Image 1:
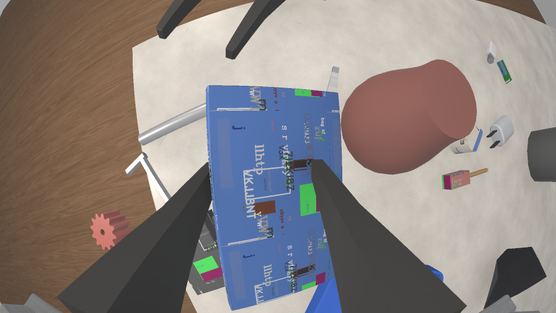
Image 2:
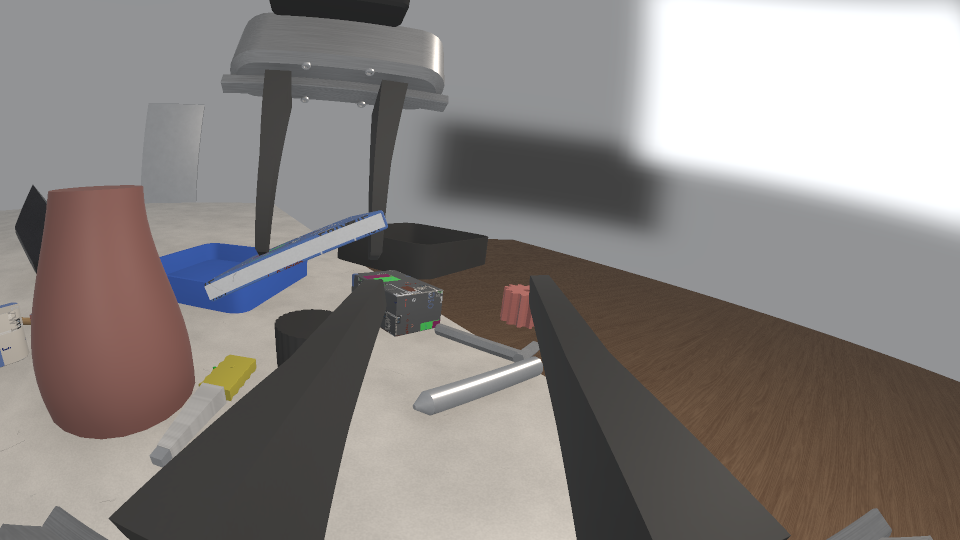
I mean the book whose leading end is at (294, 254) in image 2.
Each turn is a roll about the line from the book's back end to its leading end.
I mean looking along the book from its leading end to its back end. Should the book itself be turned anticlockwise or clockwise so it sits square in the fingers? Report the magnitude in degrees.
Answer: Clockwise, 24°
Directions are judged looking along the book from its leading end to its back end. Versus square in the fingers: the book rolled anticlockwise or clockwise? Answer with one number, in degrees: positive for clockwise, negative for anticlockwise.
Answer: -24
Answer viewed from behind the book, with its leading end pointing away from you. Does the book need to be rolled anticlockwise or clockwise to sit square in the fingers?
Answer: Anticlockwise
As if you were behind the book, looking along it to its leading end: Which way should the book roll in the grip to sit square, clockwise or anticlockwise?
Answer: Anticlockwise
